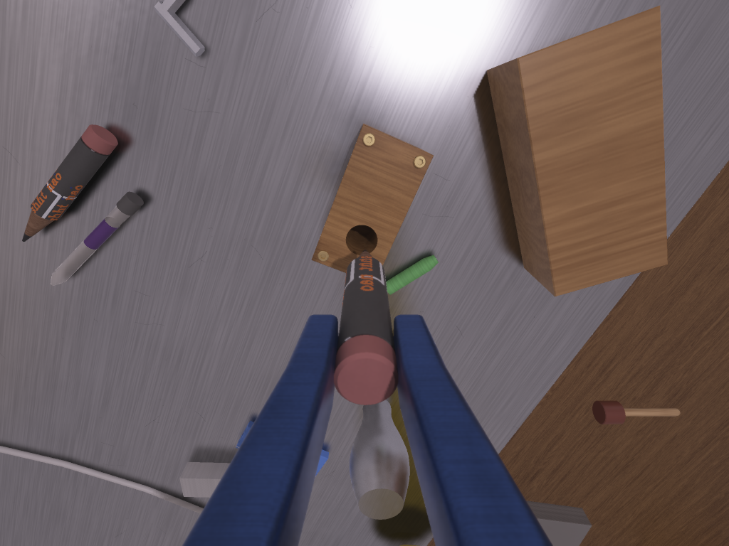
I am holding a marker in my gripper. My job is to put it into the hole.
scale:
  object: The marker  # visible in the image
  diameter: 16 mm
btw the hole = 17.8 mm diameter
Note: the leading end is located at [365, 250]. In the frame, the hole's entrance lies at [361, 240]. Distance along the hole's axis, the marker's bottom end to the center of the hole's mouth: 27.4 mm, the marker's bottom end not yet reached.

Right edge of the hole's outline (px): [377, 240]
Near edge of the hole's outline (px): [361, 224]
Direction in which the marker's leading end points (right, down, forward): [0.00, -0.38, 0.92]
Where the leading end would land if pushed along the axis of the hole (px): [365, 234]

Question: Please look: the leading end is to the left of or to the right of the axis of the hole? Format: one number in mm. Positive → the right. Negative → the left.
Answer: 2

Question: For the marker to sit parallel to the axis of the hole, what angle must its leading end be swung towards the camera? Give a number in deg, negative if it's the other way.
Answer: 0

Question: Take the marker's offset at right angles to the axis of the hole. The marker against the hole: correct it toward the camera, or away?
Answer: away

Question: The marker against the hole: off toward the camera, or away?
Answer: toward the camera
